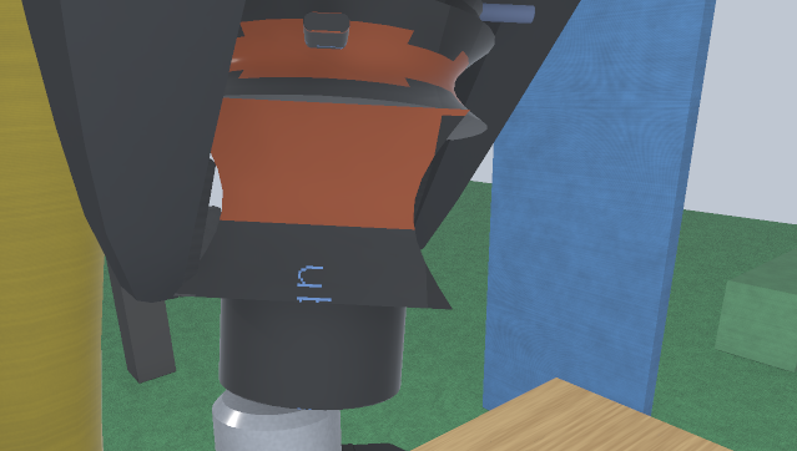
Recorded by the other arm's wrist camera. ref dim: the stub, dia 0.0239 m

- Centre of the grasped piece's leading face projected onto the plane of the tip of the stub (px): (310, 397)
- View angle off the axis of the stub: 68°
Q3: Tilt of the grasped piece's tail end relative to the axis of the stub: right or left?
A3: Right
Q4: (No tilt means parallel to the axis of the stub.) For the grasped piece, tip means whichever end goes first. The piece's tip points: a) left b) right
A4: a
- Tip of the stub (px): (275, 392)
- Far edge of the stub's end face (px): (275, 374)
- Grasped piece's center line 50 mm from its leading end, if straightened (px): (295, 89)
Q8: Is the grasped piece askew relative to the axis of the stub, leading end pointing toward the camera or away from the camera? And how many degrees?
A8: Toward, 4°
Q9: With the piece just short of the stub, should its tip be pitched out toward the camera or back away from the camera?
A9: Back away from the camera
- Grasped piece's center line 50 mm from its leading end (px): (323, 93)
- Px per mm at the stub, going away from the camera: 2.0
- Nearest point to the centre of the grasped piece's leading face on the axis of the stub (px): (274, 375)
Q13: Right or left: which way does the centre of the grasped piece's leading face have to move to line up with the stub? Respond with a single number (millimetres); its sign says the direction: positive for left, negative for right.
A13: 6.4
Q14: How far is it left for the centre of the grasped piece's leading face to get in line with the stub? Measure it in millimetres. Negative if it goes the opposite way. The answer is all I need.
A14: 6.4
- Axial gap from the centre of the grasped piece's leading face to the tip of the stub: 3.3 mm
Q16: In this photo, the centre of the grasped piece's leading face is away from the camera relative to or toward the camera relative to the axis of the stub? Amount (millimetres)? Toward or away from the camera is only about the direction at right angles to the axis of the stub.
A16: Toward, 3.4 mm
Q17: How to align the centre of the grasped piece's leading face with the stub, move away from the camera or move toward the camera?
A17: Away
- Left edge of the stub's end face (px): (222, 396)
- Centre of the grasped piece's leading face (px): (309, 380)
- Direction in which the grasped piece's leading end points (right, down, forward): [-0.05, 0.99, 0.15]
